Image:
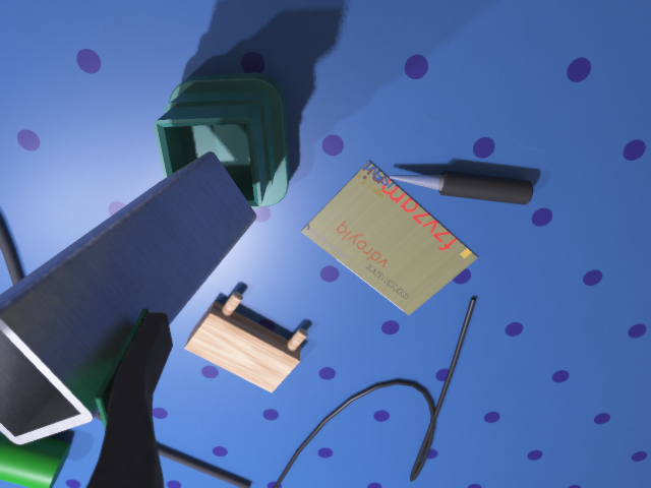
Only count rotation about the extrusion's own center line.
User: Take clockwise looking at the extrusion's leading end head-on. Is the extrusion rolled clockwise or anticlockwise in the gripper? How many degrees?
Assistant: Clockwise, 32°
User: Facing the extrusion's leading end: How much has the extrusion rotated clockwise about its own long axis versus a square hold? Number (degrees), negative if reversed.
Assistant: 32
